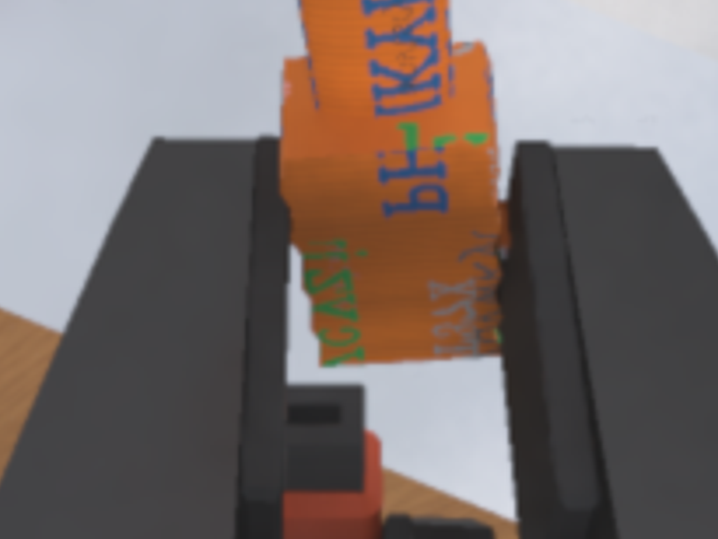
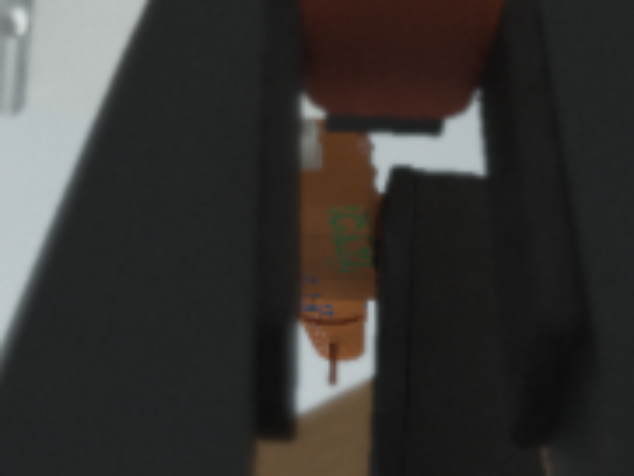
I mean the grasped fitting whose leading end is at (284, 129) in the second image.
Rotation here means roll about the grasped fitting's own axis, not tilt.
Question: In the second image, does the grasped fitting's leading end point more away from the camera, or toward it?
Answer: toward
